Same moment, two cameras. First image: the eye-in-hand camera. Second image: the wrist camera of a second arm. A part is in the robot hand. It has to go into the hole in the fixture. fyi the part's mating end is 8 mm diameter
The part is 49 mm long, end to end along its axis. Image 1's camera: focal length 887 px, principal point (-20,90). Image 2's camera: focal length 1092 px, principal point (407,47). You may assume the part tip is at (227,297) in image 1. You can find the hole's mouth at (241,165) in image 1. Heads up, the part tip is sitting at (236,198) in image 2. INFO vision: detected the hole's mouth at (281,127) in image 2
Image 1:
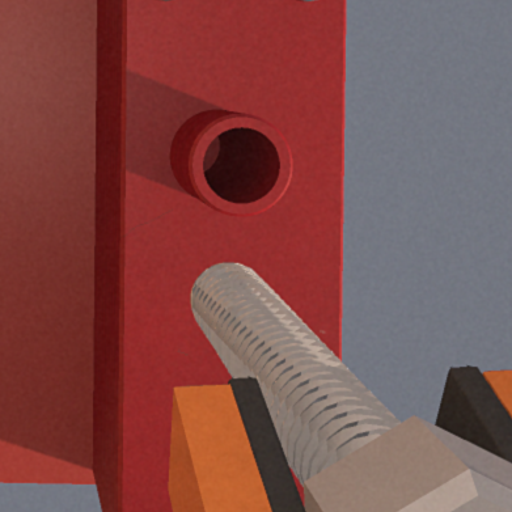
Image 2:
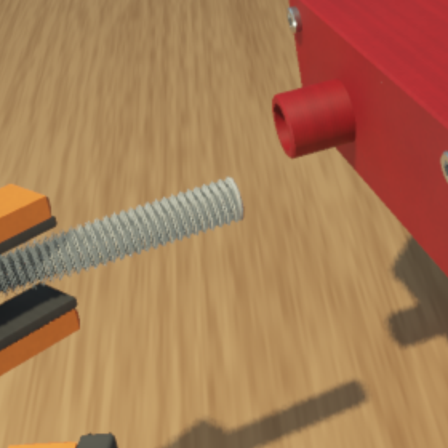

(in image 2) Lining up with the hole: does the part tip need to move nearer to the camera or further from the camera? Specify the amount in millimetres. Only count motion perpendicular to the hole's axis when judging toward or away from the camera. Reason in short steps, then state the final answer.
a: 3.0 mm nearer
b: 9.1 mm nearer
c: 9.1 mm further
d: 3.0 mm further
Image 2: leading end at (236,198), hole at (281,127)
Image 1: leading end at (227,297), hole at (241,165)
Let g be the gap along the axis, d the offset away from image 2's camera, and s the offset downward in image 2
s ≈ 9.9 mm
In image 2 it looks 10.5 mm out along the axis: 0.98 g + 0.21 d - 0.01 s = 10.5
In image 1 it looks 3.5 mm out along the axis: 0.27 g - 0.71 d - 0.65 s = 3.5
Solving: g = 12.8 mm, d = -9.1 mm
So: c
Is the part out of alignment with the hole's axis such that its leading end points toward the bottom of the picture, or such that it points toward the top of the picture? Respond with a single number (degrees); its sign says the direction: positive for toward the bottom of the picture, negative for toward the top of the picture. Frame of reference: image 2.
-2
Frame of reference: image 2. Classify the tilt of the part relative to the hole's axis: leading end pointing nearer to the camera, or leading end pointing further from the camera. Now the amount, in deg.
4 deg further
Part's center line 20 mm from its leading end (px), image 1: (289,377)
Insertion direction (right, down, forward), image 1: [0.03, -0.02, 1.00]
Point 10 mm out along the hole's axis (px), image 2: (228,141)
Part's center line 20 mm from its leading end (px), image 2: (120,235)
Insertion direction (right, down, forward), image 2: [0.91, -0.23, 0.33]
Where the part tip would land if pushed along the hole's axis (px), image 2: (306,177)
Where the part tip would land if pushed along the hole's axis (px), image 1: (200,270)
